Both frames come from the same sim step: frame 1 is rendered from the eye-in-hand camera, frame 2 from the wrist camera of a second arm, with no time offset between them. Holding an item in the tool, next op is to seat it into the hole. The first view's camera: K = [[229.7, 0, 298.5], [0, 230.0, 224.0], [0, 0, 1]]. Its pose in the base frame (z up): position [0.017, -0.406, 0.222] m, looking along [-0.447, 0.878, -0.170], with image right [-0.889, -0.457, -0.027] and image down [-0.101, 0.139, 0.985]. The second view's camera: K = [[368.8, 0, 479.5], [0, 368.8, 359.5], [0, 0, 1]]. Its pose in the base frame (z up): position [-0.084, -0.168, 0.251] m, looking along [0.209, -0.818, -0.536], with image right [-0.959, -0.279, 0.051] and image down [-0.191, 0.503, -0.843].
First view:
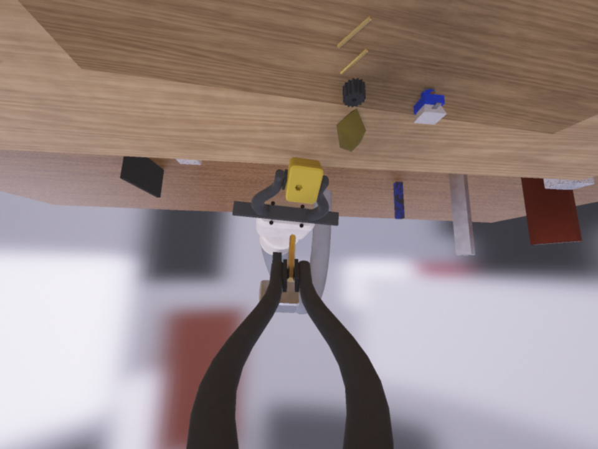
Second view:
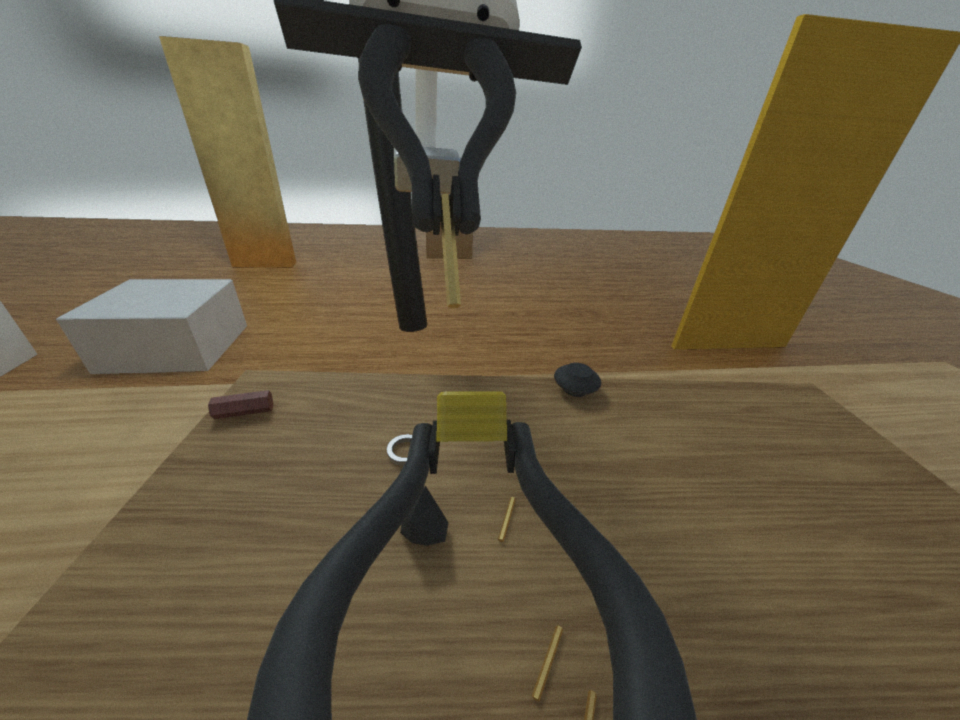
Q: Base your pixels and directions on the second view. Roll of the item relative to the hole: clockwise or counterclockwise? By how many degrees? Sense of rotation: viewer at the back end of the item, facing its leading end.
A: Can't tell exactly from this view: somewhere between 32.0 degrees clockwise and 2.0 degrees counterclockwise. A closer look or another angle would help.
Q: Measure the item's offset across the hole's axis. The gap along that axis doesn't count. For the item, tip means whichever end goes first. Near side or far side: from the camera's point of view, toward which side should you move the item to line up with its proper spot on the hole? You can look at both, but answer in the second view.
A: Far side
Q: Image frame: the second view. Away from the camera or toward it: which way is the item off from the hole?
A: toward
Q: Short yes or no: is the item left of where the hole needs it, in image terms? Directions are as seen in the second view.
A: Yes
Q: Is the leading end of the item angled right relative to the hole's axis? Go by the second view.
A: yes
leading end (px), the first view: (292, 236)
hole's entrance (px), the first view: (298, 188)
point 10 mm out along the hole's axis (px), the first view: (299, 195)
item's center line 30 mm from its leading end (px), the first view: (291, 269)
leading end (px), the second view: (454, 306)
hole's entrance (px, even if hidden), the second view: (461, 394)
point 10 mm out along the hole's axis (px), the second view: (461, 366)
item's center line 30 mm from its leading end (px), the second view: (447, 218)
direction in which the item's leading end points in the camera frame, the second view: [0.09, 0.98, -0.19]
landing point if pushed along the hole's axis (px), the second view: (454, 387)
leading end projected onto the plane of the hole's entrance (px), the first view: (291, 214)
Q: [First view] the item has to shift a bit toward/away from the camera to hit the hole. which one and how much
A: toward, 22 mm
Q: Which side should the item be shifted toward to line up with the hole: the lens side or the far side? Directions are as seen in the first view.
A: the lens side
